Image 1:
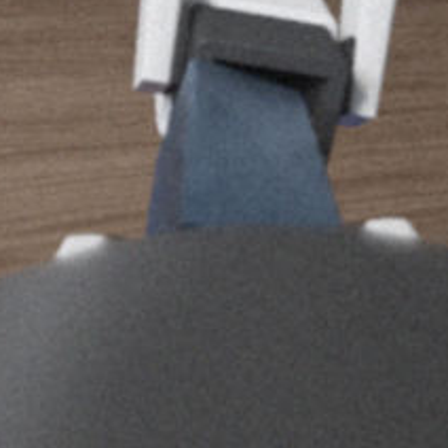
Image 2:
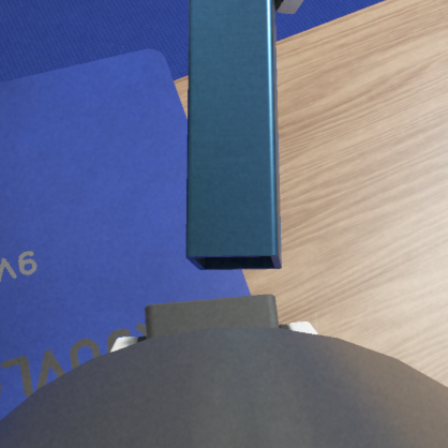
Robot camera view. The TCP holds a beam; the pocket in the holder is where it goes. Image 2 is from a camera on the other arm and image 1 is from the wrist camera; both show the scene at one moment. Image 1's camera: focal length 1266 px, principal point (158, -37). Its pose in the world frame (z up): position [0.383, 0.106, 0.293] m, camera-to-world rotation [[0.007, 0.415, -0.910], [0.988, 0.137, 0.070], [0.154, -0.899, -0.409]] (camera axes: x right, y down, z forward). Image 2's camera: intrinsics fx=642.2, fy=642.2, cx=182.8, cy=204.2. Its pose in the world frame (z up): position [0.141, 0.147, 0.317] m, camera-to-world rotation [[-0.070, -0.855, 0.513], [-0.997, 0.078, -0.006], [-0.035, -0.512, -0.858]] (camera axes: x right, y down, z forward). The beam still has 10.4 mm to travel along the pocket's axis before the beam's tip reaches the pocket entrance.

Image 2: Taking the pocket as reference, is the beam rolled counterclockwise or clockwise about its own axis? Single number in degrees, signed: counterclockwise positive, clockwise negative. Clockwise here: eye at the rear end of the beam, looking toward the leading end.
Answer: -8
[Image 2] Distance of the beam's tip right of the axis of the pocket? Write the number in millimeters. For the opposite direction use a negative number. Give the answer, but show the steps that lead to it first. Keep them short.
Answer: Leading end at (235, 263), pocket at (210, 312)
Gap along the axis ≈ 10.4 mm
Pushed straight in, it lands at (240, 308)
Its miss has a component of 30.4 px right
Scale that way ≈ 4.48 px/mm
Offset = 30.4 / 4.48 = 6.8 mm
Answer: 6.8
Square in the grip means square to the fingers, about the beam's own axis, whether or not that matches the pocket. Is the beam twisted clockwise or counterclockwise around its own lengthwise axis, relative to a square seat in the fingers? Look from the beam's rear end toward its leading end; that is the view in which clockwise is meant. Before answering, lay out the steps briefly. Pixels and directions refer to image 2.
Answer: Across its leading end, its midline runs from (192, 263) to (280, 262)
Square in the fingers, that would run from (193, 261) to (277, 265)
So it's rolled about 22° clockwise
Answer: Clockwise
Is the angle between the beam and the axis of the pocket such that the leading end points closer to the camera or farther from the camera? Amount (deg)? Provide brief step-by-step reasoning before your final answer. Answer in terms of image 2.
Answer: Leading end at (235, 263)
50 mm back along its center line: (234, 62)
If it were straight, that would be at (215, 75)
The difference has a component of 12.5 px closer to the camera
At about 2.2 px/mm, that's 12.5 / 2.2 = 5.7 mm
Its rear end leans asin(5.7 / 50) = 7° that way, so its leading end points farther from the camera
Answer: Farther, 7°
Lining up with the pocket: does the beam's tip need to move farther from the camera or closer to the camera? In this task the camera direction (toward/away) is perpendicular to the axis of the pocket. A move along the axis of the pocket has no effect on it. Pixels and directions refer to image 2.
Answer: Farther
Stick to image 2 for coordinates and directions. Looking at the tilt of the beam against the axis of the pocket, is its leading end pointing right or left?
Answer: Left
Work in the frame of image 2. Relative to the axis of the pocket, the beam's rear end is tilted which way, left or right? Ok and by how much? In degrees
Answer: Right, 6°
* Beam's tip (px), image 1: (229, 131)
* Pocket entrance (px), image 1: (259, 123)
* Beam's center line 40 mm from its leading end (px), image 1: (234, 208)
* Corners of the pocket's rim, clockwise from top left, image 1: (213, 57), (330, 77), (304, 186), (190, 167)
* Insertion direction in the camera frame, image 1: [-0.03, -0.26, 0.97]
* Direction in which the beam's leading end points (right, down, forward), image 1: [0.04, -0.13, 0.99]
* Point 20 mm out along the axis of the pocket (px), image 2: (203, 228)
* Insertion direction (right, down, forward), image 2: [0.08, 0.93, -0.36]
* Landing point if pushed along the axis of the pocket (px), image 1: (224, 108)
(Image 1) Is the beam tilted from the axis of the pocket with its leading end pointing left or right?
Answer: Right
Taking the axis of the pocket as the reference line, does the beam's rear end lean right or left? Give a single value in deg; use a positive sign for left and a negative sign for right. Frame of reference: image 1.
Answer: 2
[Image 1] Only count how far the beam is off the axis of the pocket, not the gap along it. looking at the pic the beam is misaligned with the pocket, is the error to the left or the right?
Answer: to the left
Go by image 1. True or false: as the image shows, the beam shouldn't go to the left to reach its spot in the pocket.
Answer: True
